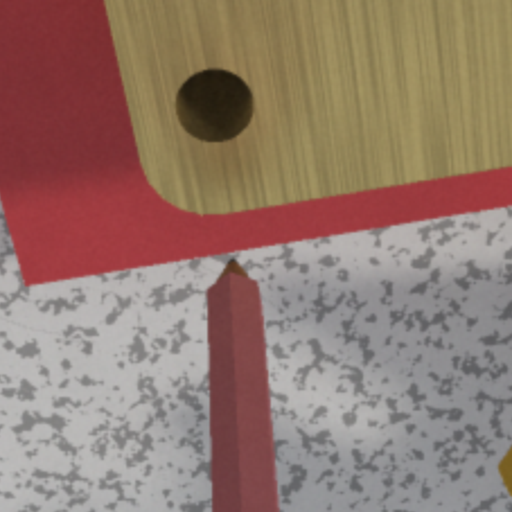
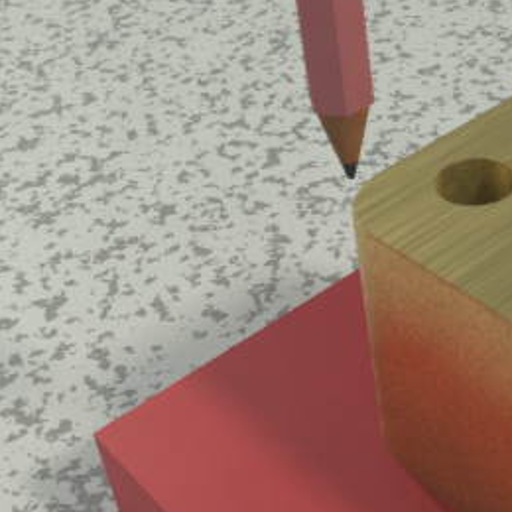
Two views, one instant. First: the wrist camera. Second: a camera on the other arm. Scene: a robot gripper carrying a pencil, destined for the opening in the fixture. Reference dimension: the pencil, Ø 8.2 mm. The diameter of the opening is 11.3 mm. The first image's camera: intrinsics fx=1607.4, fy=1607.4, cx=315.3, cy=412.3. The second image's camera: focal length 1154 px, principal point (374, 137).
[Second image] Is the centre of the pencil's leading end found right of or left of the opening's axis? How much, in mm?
Left, 15.7 mm
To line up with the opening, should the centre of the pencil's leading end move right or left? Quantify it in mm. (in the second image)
Right, 15.7 mm
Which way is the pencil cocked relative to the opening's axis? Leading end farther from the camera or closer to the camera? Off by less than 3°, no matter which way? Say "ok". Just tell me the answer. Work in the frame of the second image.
ok
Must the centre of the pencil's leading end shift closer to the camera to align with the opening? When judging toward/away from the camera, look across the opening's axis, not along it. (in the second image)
No
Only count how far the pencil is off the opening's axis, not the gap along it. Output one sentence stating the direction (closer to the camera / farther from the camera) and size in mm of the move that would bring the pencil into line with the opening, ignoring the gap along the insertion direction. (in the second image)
Move it 11.4 mm farther from the camera.
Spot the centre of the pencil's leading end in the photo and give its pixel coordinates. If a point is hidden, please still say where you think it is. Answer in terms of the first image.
(232, 260)
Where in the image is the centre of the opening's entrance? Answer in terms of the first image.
(214, 106)
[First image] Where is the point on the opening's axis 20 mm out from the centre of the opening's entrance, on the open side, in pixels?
(219, 167)
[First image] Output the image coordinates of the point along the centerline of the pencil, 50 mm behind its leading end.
(243, 460)
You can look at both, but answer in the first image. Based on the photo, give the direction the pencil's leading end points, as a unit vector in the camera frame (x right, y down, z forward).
[-0.07, -0.55, 0.83]
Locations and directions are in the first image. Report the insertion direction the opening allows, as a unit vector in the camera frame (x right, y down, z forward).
[-0.08, -0.56, 0.82]
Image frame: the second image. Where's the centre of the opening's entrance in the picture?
(475, 181)
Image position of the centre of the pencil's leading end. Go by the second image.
(351, 177)
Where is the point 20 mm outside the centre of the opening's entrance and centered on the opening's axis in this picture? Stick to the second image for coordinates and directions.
(466, 51)
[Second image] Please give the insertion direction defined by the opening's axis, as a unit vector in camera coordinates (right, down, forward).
[0.10, 0.84, 0.53]
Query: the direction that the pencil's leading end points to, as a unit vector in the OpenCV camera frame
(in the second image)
[0.10, 0.85, 0.51]
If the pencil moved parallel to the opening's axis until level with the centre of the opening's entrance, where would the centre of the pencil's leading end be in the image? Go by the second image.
(360, 244)
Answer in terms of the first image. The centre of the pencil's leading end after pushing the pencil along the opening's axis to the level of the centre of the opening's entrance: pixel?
(229, 227)
